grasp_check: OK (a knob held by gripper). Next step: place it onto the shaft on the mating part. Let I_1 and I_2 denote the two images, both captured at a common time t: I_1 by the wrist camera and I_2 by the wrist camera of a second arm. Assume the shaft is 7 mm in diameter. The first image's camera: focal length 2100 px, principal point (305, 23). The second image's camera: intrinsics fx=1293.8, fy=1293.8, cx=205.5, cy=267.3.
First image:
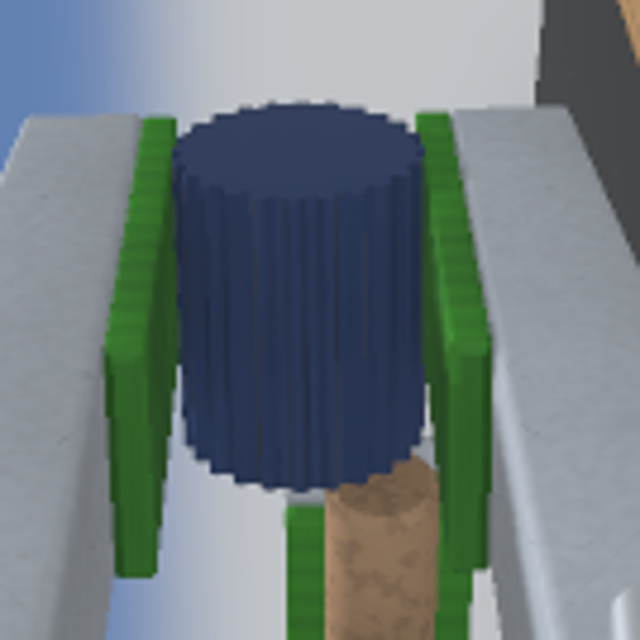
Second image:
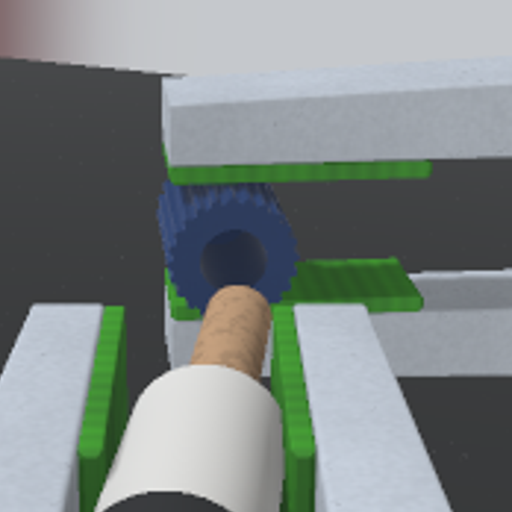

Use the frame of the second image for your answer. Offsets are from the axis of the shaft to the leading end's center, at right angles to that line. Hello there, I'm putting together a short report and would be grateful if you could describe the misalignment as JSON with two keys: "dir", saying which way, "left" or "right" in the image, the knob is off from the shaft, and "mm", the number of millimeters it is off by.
{"dir": "left", "mm": 2.0}
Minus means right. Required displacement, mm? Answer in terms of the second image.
-2.0 mm
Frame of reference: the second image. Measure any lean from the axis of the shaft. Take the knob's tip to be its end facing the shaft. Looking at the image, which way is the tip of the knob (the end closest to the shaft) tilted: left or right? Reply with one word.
right
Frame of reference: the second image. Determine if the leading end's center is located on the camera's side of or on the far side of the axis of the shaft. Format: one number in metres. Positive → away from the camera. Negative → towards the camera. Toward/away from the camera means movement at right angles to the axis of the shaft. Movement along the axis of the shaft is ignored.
-0.0043
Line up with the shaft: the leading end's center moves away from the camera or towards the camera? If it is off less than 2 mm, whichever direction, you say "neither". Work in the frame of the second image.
Away
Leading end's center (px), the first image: (303, 427)
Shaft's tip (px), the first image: (382, 480)
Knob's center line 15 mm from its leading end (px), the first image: (299, 198)
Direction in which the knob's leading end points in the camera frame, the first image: [0.02, 0.94, 0.34]
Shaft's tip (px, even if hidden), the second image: (239, 314)
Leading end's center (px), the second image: (233, 261)
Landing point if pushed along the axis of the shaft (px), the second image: (230, 272)
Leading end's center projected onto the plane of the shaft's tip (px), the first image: (304, 469)
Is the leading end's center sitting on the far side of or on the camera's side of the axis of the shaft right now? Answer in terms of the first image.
Far side
